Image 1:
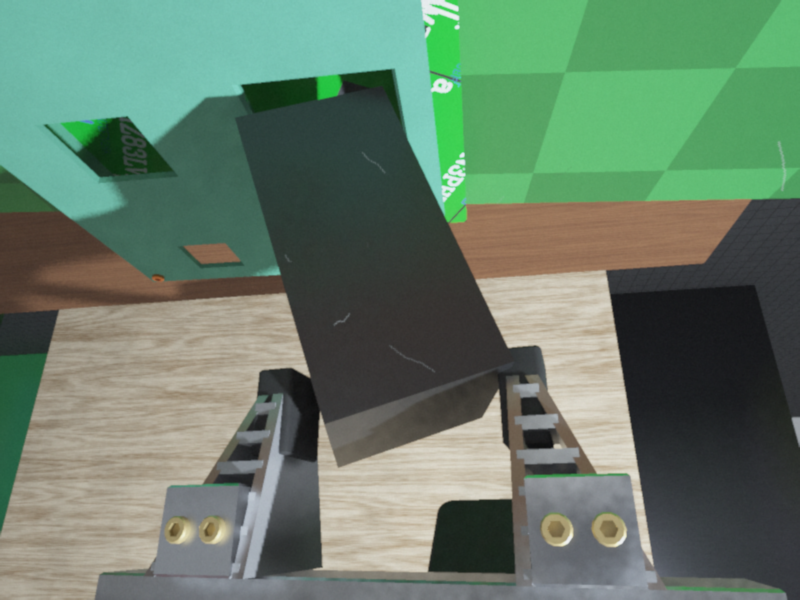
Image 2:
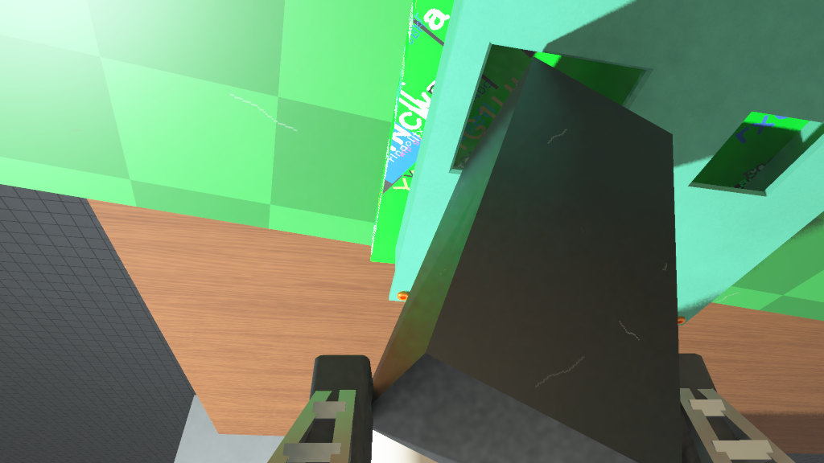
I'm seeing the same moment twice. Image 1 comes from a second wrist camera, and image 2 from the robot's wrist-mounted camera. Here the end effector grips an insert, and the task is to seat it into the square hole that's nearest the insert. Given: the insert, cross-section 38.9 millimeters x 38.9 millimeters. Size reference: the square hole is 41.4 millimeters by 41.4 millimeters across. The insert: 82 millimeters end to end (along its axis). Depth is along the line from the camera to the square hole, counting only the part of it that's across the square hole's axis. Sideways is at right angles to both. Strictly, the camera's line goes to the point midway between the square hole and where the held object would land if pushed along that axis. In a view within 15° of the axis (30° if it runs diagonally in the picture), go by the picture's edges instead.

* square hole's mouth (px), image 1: [332, 132]
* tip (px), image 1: [317, 154]
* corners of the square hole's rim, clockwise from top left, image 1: [237, 87], [391, 71], [410, 169], [287, 179]
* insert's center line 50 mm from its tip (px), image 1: [371, 299]
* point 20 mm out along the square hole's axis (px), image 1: [329, 189]
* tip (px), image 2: [557, 149]
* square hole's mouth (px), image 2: [540, 126]
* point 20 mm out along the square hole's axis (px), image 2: [555, 174]
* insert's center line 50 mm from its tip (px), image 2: [524, 292]
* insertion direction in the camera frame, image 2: [-0.01, -0.76, 0.65]
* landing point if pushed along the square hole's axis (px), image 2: [551, 130]
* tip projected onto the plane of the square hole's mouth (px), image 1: [319, 131]
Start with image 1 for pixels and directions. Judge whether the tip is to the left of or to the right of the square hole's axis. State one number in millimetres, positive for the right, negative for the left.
-3.8
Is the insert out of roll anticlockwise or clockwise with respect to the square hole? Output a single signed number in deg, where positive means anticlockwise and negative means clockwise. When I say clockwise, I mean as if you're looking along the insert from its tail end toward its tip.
-10
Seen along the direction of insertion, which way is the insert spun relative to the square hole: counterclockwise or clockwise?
It's spun clockwise.
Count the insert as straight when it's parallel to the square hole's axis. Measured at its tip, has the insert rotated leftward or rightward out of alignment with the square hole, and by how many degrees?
Leftward, 18°
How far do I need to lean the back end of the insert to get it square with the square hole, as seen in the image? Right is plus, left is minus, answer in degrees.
-18°
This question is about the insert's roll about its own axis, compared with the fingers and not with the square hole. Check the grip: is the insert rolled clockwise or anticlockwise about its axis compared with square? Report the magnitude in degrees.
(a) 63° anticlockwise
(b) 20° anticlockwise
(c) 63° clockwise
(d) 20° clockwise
d
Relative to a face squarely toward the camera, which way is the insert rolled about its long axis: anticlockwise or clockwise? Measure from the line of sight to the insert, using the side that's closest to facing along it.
clockwise
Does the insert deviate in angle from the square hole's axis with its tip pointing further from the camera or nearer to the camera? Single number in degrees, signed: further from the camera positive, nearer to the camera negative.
8
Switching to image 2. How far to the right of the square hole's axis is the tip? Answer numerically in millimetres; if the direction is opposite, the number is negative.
2.4
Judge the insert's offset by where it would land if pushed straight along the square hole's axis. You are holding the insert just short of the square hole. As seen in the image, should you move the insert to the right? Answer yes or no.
No
